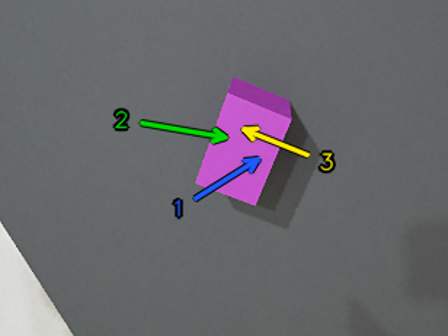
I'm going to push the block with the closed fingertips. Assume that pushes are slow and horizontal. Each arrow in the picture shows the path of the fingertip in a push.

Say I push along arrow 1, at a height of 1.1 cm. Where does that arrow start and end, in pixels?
From (195, 198) to (257, 159)

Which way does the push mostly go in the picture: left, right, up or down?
right

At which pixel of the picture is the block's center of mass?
(244, 140)

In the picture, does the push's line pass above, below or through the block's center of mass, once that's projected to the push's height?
Below it

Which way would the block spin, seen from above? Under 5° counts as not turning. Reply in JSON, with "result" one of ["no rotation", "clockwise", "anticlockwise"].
{"result": "anticlockwise"}
